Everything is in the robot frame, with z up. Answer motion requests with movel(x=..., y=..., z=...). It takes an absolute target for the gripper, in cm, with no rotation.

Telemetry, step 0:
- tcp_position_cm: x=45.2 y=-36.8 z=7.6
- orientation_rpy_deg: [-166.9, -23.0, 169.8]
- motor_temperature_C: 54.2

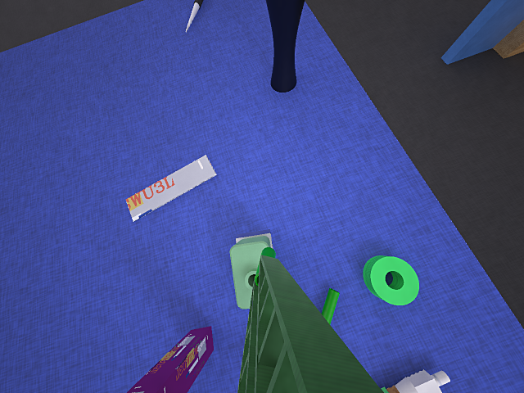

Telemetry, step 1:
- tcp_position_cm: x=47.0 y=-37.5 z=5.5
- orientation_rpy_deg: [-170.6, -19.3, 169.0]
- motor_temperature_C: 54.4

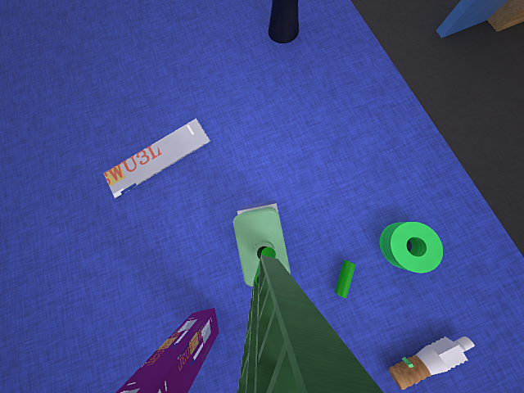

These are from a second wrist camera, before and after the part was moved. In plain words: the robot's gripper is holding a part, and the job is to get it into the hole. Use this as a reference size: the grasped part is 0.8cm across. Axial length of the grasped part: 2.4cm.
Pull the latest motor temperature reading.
54.4 C
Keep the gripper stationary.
movel(x=47.0, y=-37.5, z=5.5)
